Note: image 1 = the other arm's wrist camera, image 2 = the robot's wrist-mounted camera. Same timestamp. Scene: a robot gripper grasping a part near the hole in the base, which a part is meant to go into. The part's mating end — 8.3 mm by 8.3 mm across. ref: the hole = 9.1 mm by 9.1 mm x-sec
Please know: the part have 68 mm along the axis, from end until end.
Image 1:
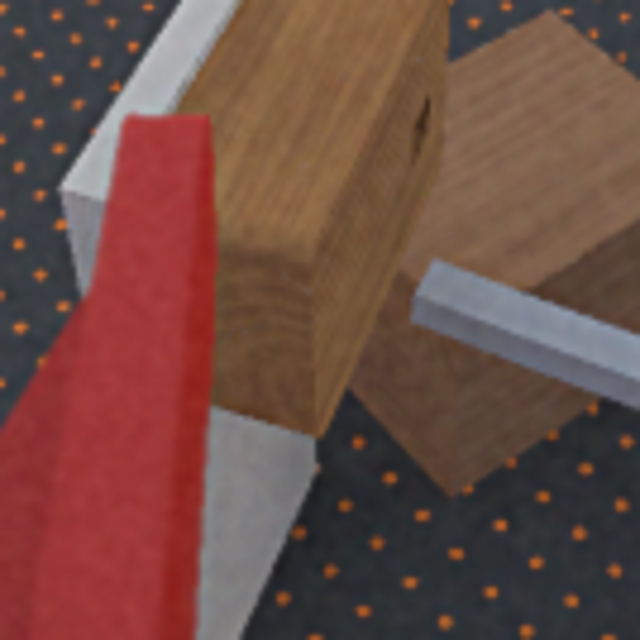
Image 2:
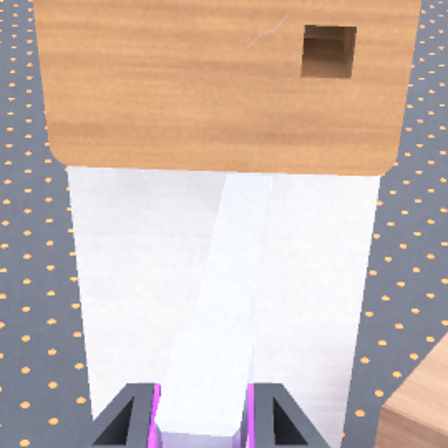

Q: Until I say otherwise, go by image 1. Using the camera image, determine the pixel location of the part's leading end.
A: (423, 290)

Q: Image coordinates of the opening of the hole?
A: (420, 131)

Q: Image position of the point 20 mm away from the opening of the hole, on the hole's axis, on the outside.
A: (535, 158)

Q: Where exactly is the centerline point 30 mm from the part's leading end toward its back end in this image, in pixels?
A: (584, 352)

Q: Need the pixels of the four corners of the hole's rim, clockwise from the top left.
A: (429, 94), (428, 131), (411, 168), (412, 131)

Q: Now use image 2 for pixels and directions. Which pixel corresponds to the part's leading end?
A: (248, 194)

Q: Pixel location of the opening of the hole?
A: (328, 52)

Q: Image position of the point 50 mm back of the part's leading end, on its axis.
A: (214, 372)

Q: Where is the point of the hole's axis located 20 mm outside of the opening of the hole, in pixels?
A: (336, 99)

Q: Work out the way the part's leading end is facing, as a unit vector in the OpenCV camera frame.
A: [0.11, -0.71, 0.69]

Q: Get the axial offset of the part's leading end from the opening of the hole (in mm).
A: 5.2 mm

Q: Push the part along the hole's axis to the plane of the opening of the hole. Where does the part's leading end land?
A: (248, 181)

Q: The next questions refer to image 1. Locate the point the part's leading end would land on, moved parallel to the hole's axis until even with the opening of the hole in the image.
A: (394, 283)

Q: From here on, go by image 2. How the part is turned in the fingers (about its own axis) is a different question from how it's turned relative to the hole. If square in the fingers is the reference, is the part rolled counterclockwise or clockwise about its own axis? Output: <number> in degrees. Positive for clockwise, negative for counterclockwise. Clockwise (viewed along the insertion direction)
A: 0

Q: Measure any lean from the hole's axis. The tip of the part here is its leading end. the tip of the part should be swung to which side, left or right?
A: left

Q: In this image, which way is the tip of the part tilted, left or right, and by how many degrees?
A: Right, 7 degrees

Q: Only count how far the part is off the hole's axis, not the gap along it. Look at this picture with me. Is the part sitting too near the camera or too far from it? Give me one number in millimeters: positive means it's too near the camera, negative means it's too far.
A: -23.3 mm

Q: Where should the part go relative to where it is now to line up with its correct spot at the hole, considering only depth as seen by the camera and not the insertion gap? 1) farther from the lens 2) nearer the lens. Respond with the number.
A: 2

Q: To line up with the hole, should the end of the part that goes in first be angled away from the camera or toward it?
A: away

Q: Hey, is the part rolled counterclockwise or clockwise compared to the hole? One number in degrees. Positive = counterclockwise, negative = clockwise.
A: 2

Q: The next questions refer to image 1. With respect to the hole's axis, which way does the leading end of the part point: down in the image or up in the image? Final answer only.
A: Up

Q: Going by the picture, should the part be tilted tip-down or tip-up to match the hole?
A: tip-down

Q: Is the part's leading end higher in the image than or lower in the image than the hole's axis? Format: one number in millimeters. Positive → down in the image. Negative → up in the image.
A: 26.3

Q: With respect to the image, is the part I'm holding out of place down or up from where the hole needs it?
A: down
